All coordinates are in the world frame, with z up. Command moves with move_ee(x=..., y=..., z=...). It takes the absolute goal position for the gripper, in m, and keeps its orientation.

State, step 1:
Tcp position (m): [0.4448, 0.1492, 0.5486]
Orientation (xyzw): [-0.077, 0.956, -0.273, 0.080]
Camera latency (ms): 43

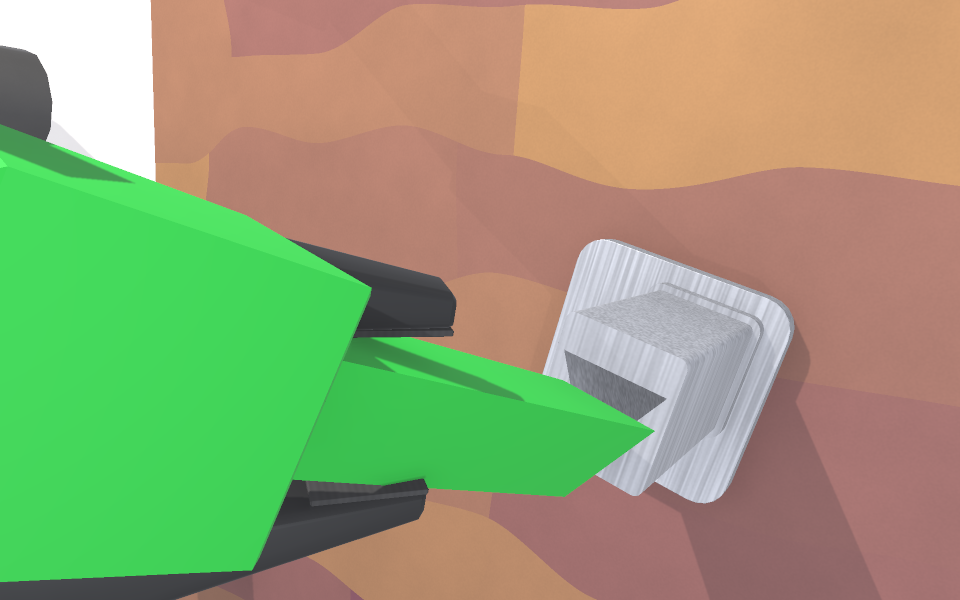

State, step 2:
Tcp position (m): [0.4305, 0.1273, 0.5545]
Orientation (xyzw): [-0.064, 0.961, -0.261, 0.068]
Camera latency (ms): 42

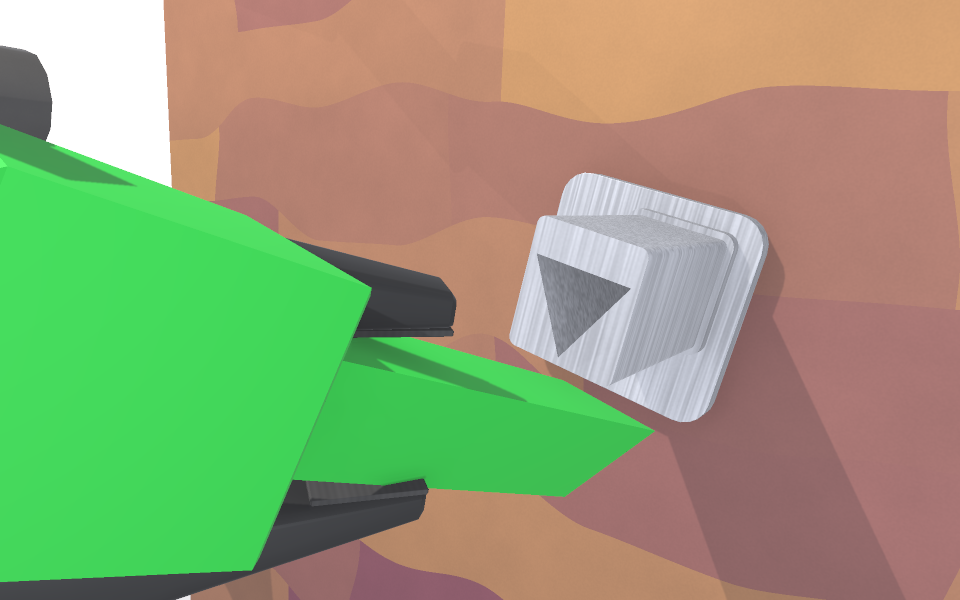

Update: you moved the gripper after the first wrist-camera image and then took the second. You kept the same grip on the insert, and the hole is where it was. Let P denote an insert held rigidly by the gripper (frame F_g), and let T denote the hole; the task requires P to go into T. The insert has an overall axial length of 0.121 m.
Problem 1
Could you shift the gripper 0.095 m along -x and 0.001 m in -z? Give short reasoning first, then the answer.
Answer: Now at [0.4305, 0.1273, 0.5545]
Move by [-0.0950, 0.0000, -0.0010]
x: 0.4305 - 0.0950 = 0.3355
y: 0.1273 + 0.0000 = 0.1273
z: 0.5545 - 0.0010 = 0.5535
Final answer: move_ee(x=0.3355, y=0.1273, z=0.5535)

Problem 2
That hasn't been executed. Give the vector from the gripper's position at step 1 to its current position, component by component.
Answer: [-0.0143, -0.0219, 0.0059]

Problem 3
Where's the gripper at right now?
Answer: [0.4305, 0.1273, 0.5545]
